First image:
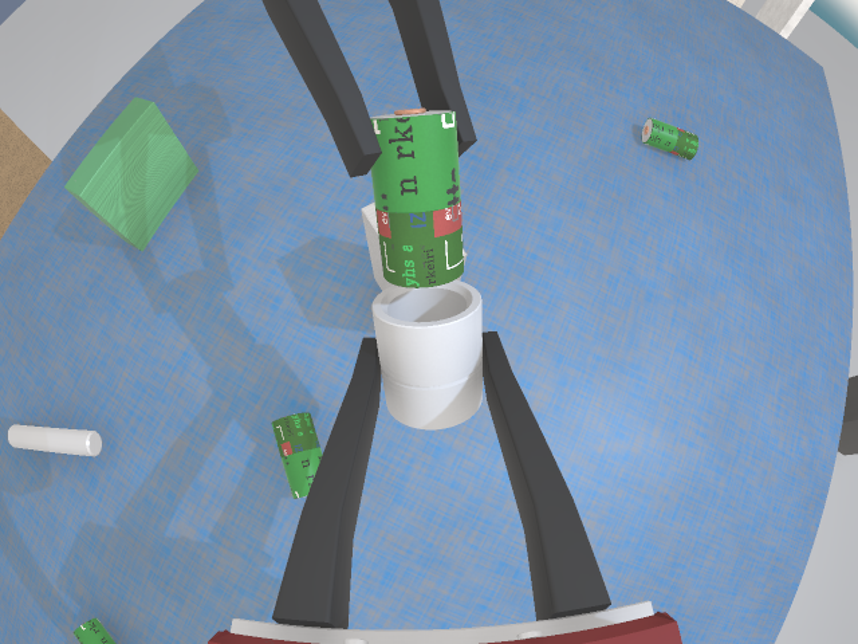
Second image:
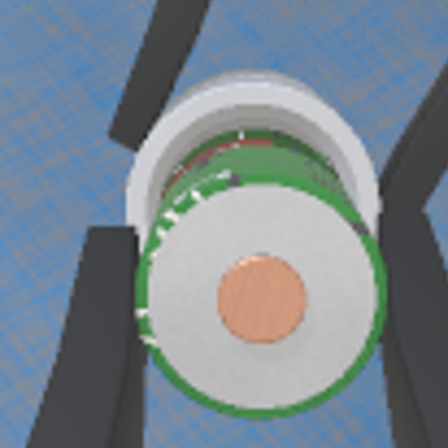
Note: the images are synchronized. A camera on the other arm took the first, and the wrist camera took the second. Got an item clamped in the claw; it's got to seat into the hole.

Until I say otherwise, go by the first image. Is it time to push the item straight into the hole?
Yes. It's lined up and straight, so guide it straight in.
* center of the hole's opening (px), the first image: [426, 299]
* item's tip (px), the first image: [423, 271]
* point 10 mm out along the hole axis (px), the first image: [424, 271]
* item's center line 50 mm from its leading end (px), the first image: [410, 113]
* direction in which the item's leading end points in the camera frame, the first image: [0.08, 0.87, 0.49]
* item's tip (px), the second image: [253, 222]
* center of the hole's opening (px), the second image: [252, 210]
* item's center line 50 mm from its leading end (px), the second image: [261, 298]
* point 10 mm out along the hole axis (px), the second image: [253, 221]
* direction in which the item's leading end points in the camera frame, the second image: [0.00, -0.14, 0.99]
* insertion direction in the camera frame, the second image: [0.00, -0.14, 0.99]
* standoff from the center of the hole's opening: 9.9 mm
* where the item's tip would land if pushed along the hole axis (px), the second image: [252, 212]
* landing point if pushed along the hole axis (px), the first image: [426, 299]
